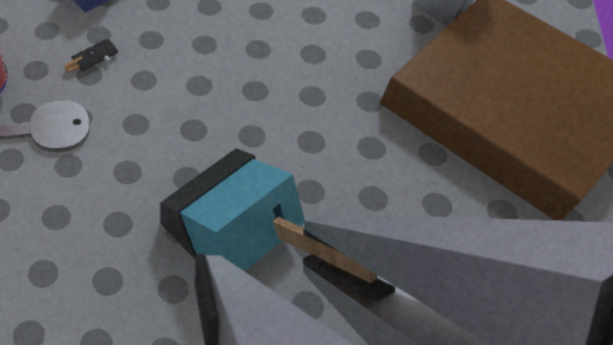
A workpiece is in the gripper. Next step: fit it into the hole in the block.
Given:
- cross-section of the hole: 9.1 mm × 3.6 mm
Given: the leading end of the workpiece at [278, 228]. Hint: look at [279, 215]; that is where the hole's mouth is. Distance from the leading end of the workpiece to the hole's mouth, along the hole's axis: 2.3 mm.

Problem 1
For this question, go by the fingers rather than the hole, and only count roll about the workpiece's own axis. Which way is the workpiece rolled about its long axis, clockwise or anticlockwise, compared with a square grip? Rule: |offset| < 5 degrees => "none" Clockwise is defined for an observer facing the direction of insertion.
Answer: anticlockwise
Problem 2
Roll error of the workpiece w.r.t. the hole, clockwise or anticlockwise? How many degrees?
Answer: 0 degrees
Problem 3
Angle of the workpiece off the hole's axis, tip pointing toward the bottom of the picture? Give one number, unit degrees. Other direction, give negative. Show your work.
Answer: Tip at [278, 228]
30 mm back along its center line: [335, 254]
If it were straight, that would be at [337, 256]
The difference has a component of 1.5 px toward the top of the picture
At about 2.86 px/mm, that's 1.5 / 2.86 = 0.5 mm
Its rear end leans asin(0.5 / 30) = 1° that way, so its tip points toward the bottom of the picture
Answer: 1
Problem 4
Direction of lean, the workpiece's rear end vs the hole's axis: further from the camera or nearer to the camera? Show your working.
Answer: Tip at [278, 228]
30 mm back along its center line: [335, 254]
If it were straight, that would be at [337, 256]
The difference has a component of 3.4 px nearer to the camera
At about 1.72 px/mm, that's 3.4 / 1.72 = 2.0 mm
Its rear end leans asin(2.0 / 30) = 4° that way, so its tip points further from the camera
Answer: nearer
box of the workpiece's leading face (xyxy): [272, 216, 284, 238]
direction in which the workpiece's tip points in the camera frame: [-0.49, -0.30, 0.82]
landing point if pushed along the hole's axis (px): [274, 225]
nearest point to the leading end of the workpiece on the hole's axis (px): [283, 217]
